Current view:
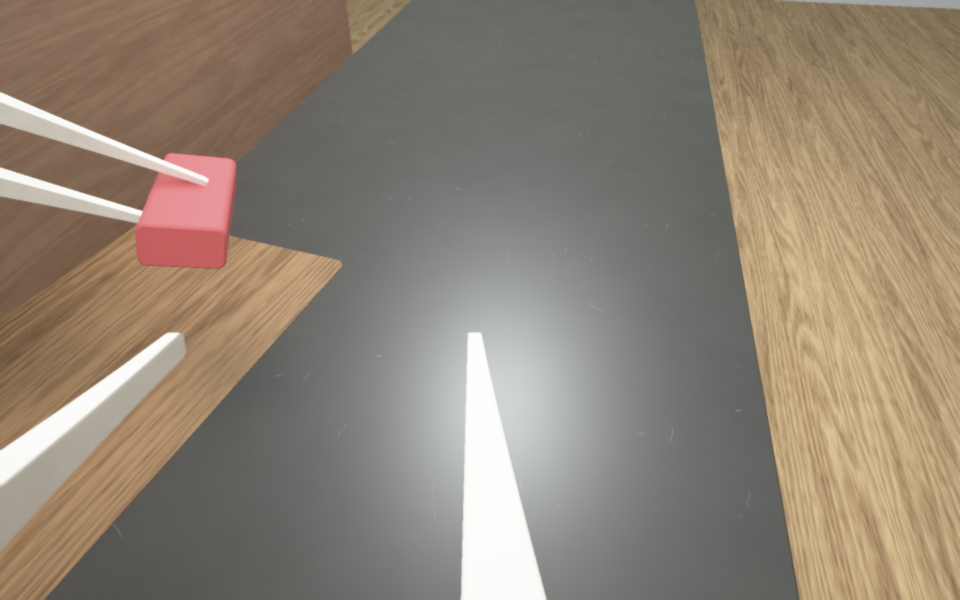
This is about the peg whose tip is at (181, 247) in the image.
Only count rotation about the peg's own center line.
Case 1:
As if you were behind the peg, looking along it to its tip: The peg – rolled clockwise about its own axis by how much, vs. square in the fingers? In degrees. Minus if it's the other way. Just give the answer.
15

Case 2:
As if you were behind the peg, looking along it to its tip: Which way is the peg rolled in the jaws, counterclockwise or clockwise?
clockwise
